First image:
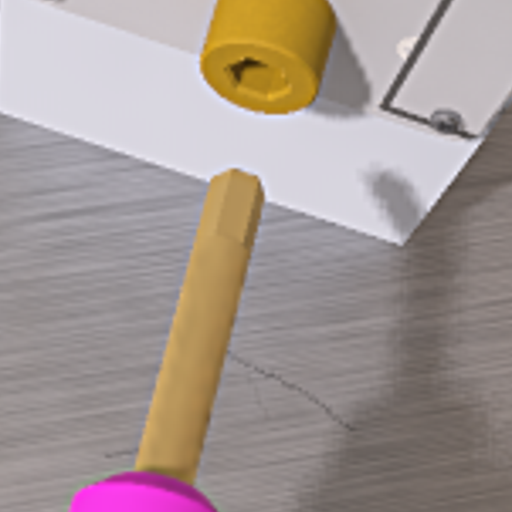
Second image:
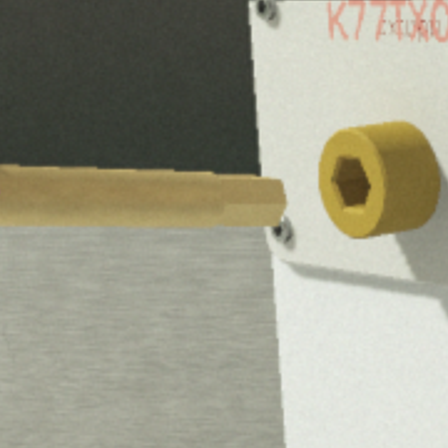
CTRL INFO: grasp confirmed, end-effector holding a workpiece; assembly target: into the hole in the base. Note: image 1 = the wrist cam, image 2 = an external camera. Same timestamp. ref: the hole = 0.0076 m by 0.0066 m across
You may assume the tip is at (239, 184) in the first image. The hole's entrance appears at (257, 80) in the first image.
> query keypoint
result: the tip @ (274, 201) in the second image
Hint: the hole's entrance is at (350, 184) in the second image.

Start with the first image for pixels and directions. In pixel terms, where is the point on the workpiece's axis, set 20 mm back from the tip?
(202, 326)
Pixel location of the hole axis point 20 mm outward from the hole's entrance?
(214, 229)
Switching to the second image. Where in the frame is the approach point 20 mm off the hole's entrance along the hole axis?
(224, 205)
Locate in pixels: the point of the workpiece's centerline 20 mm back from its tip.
(140, 198)
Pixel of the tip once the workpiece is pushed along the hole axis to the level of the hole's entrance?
(356, 187)
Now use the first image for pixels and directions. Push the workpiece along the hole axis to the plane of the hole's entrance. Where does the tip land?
(267, 85)
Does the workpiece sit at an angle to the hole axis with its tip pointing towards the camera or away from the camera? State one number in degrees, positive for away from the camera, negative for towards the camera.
9
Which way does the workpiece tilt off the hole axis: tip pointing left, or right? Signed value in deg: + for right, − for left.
-1
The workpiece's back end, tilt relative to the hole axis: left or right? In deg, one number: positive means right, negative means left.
1
